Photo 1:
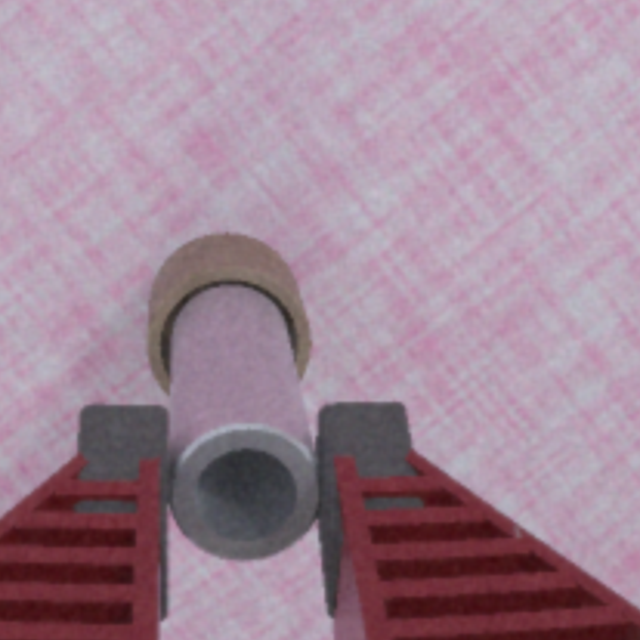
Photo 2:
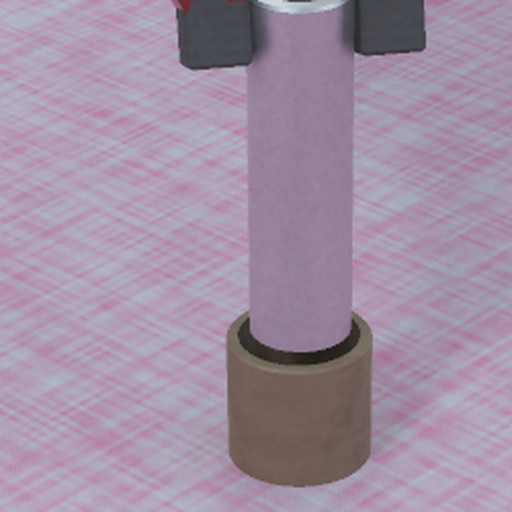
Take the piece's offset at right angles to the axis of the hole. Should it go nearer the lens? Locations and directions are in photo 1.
No
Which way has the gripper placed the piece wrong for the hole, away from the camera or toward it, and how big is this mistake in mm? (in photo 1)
Toward the camera, 1.2 mm.
